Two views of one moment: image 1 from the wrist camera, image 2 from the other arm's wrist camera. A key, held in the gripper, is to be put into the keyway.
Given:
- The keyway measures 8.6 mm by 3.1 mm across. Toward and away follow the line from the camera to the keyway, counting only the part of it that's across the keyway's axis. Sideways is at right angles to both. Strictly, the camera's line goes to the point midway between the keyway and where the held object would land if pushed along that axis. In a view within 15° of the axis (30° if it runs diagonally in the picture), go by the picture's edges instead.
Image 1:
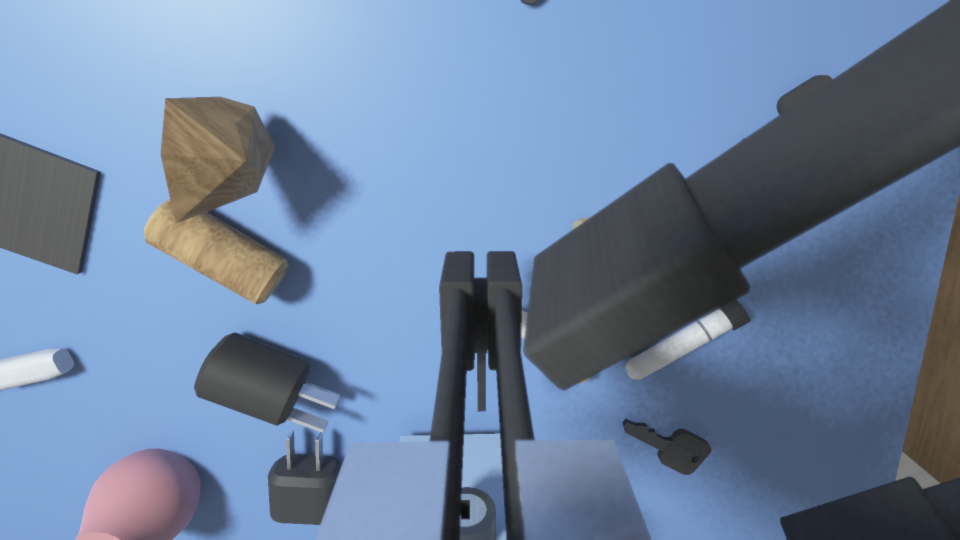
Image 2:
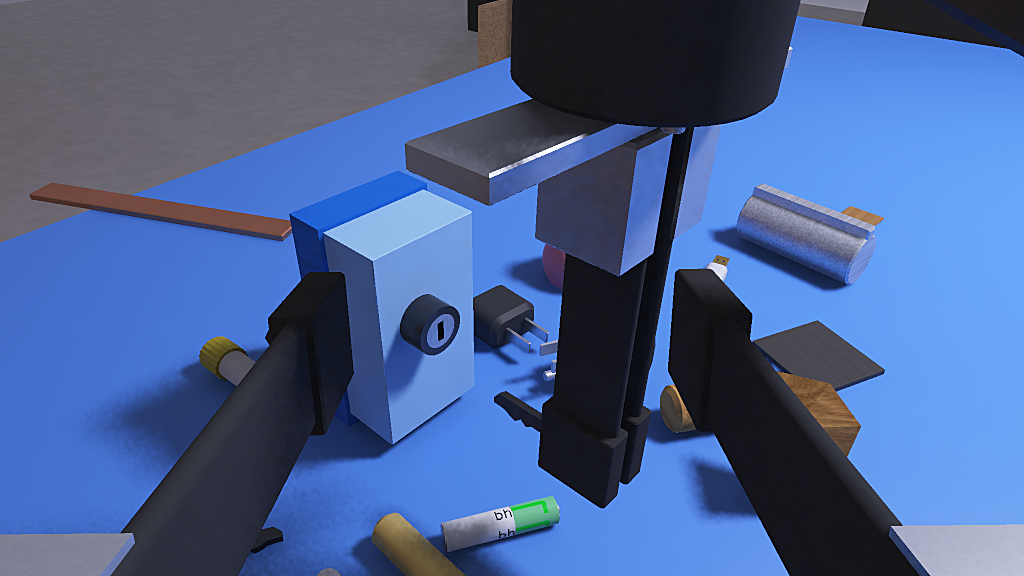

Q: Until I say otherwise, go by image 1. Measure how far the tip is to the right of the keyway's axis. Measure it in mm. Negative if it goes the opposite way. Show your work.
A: Tip at (481, 409), keyway at (465, 509)
Gap along the axis ≈ 34.5 mm
Pushed straight in, it lands at (482, 491)
Its miss has a component of 17.3 px to the right
Scale that way ≈ 2.85 px/mm
Offset = 17.3 / 2.85 = 6.1 mm
Answer: +6.1

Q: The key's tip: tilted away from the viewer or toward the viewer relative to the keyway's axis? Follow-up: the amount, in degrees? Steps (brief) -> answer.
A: If it were straight, the key would be seen about 55° from end-on
It's seen about 55° from end-on
Its tail end leans 55 - 55 = 0°
Answer: 0°

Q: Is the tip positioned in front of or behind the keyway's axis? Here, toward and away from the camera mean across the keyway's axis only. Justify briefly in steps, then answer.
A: Image 1: tip at (481, 409), keyway at (465, 509)
Image 2: tip at (496, 397), keyway at (440, 331)
Let g be the gap along the axis, d the offset away from image 1's camera, and s the offset to the right in image 1
s ≈ 6.1 mm
In image 1 it looks 30.0 mm out along the axis: 0.71 g + 0.71 d - 0.02 s = 30.0
In image 2 it looks 9.9 mm across the axis (down is positive): 0.65 d + 0.76 s = 9.9
Solving: g = 34.3 mm, d = 8.1 mm
Answer: Behind

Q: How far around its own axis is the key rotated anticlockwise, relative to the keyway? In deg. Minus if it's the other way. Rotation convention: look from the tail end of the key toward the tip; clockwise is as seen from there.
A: -1
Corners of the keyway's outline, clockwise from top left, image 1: (461, 500), (470, 499), (470, 519), (460, 519)
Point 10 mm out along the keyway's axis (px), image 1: (465, 486)
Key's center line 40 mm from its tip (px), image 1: (480, 299)
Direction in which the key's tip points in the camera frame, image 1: [0.01, 0.94, 0.33]
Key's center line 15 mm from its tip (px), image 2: (528, 418)
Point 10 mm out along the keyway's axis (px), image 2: (459, 342)
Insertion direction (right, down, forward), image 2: [-0.75, -0.38, 0.54]
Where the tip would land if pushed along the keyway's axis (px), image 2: (430, 355)
